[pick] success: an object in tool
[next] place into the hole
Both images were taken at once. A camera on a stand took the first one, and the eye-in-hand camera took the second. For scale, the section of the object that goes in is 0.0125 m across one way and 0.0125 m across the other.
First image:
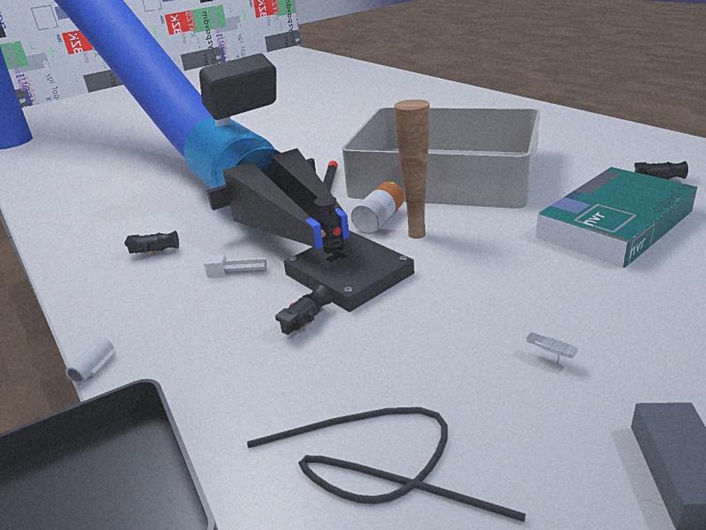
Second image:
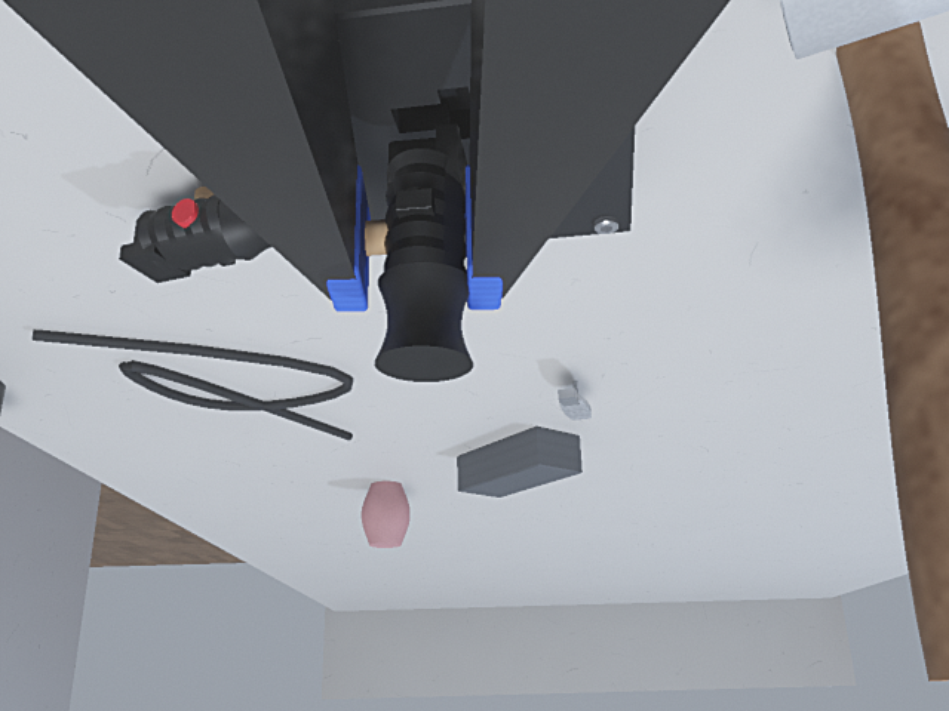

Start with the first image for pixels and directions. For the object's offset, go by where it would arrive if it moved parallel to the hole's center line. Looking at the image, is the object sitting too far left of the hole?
Yes
